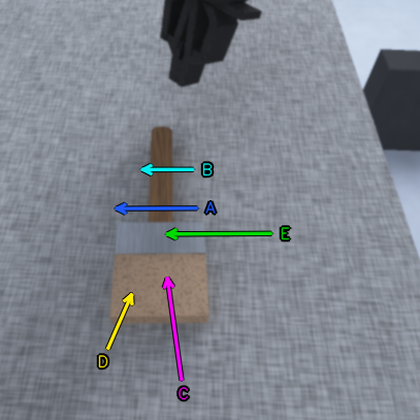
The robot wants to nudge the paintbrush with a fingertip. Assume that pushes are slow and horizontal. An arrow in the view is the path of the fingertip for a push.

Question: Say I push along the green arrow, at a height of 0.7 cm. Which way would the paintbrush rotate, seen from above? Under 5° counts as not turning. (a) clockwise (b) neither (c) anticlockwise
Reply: b
